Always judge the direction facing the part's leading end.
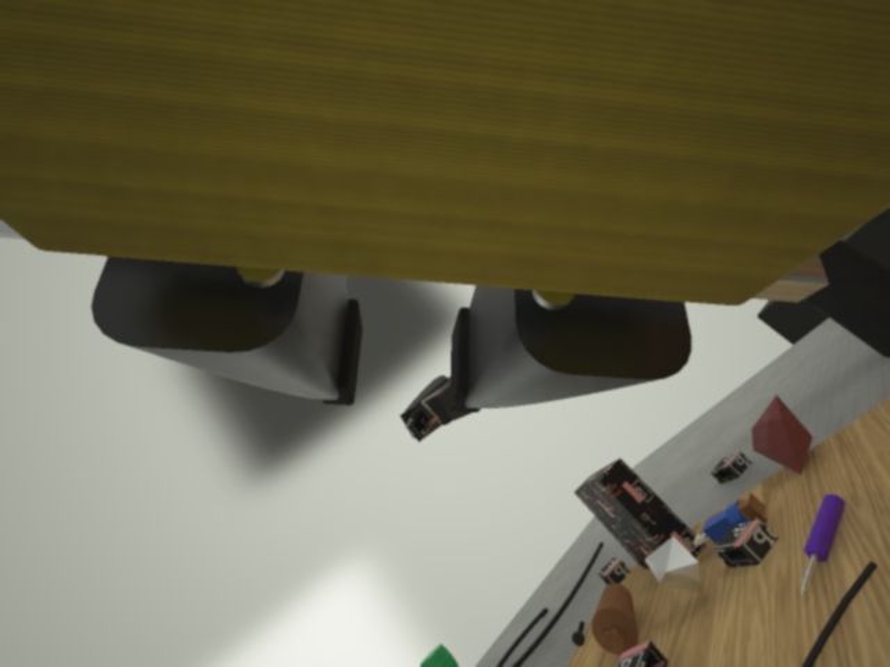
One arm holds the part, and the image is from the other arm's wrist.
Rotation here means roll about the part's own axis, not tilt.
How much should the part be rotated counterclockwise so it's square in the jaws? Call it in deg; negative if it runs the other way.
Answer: -21
